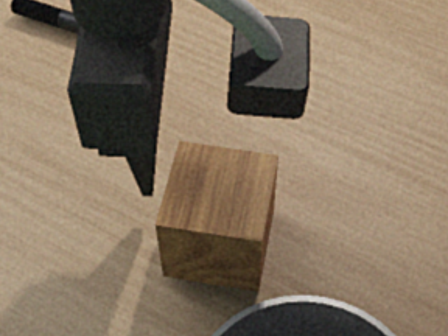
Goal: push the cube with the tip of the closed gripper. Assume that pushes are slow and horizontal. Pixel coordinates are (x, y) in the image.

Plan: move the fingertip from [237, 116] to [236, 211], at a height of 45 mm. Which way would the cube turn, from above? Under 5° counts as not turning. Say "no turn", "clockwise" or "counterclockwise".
clockwise
